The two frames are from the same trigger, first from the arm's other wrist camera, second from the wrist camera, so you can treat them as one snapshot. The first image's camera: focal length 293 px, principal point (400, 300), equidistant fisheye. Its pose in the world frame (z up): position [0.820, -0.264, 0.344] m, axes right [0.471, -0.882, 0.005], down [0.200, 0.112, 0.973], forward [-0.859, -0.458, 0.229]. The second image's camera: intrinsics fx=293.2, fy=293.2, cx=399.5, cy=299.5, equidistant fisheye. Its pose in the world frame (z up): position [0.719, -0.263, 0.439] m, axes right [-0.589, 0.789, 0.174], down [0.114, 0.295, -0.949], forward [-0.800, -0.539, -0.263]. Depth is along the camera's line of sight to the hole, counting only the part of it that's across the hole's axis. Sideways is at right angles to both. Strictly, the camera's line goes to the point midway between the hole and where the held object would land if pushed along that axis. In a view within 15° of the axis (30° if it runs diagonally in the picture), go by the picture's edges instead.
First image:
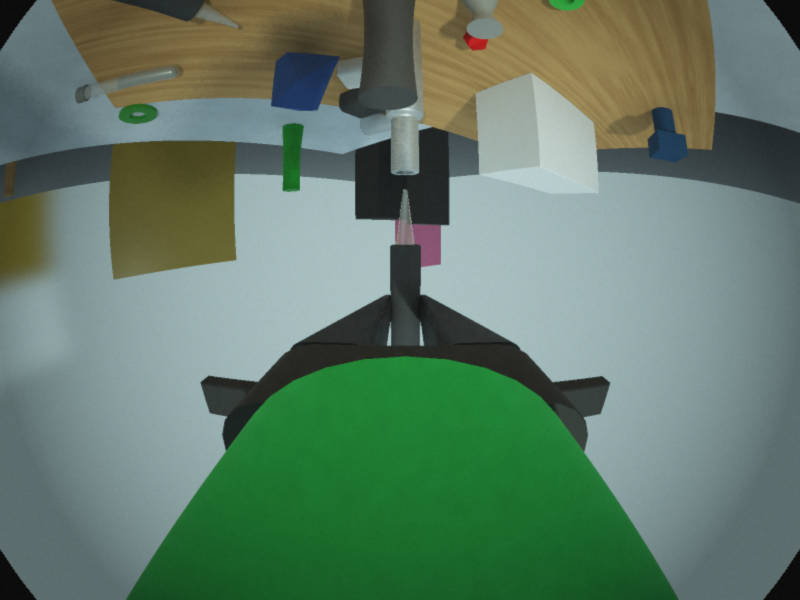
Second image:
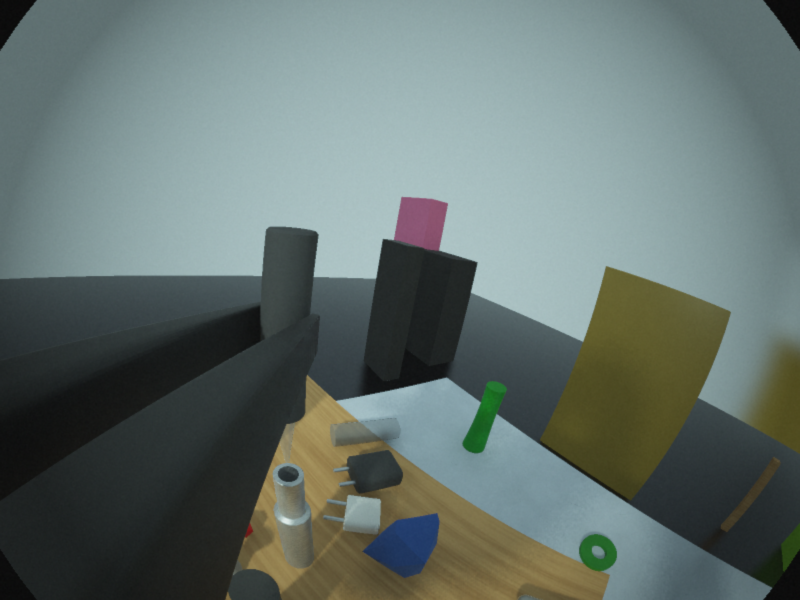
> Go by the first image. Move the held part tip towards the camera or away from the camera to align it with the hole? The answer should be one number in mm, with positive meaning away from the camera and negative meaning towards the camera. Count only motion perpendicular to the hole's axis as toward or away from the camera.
-0.1
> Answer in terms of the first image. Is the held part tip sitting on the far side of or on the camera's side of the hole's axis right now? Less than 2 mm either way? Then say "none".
none
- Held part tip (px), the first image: (405, 189)
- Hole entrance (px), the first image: (405, 172)
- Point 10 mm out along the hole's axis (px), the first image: (405, 188)
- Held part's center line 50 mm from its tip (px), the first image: (405, 269)
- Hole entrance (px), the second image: (288, 474)
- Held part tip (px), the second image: (287, 461)
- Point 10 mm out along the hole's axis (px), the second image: (287, 462)
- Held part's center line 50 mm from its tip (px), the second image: (283, 383)
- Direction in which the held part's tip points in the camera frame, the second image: [-0.17, 0.95, 0.26]
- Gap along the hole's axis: 10.8 mm
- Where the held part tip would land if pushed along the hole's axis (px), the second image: (288, 473)
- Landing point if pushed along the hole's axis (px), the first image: (405, 172)
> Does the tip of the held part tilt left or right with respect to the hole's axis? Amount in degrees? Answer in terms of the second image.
0°
